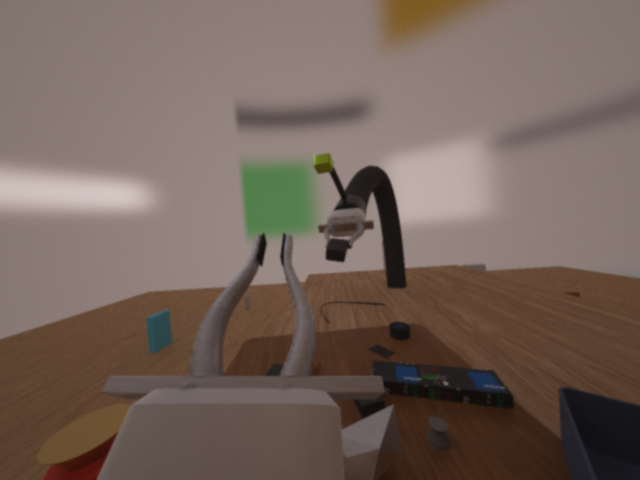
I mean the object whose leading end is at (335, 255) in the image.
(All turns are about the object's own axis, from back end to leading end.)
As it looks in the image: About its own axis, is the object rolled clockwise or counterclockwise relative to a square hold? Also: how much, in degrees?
11 degrees clockwise
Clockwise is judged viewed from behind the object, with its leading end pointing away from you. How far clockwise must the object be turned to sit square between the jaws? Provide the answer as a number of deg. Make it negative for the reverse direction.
+11
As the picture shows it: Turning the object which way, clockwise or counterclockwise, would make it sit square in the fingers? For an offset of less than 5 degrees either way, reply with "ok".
Counterclockwise
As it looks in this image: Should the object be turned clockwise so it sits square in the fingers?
No
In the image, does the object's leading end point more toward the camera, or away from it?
Toward
